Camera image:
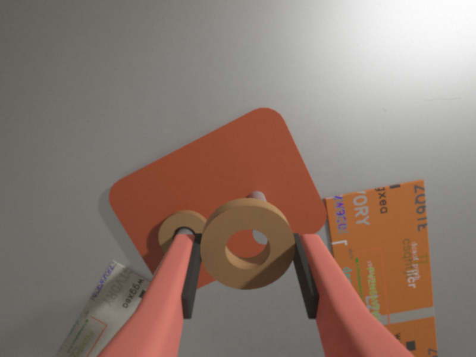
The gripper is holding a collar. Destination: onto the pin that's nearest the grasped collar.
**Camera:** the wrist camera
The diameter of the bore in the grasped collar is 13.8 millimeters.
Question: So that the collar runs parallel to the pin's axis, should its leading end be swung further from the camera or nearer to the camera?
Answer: Further
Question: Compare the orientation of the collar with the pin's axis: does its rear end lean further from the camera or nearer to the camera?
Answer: Further
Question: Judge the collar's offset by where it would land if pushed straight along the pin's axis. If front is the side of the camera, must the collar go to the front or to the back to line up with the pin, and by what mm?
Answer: To the back, 5.7 mm.
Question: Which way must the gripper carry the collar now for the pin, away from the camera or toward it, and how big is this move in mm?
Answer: Away from the camera, 5.7 mm.
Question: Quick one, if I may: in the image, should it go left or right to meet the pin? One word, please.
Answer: right
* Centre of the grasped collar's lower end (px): (246, 239)
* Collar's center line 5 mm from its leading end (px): (247, 247)
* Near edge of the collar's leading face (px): (239, 198)
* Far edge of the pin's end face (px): (267, 244)
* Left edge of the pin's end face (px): (252, 234)
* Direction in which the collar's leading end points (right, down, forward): [-0.04, -0.30, 0.95]
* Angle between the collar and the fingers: 7°
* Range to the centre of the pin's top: 11.1 cm
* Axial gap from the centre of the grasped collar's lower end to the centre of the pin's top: 16.9 mm
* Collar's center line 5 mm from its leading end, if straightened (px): (247, 245)
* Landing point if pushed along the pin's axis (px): (245, 221)
